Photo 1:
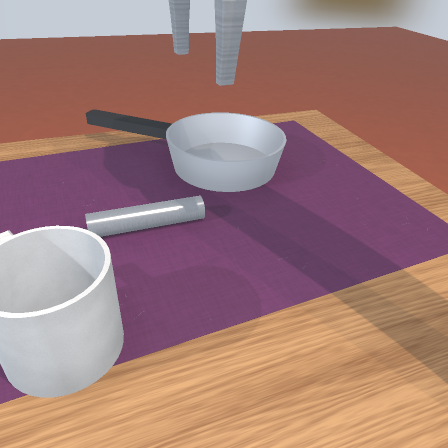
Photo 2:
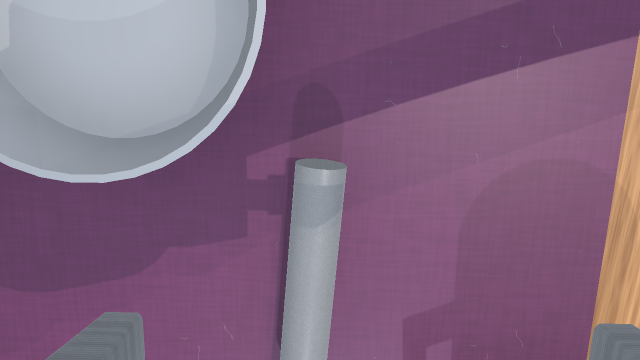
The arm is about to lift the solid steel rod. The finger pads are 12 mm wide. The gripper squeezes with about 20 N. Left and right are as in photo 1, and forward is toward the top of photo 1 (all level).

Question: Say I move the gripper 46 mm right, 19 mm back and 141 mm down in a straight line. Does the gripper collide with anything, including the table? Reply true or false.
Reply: false
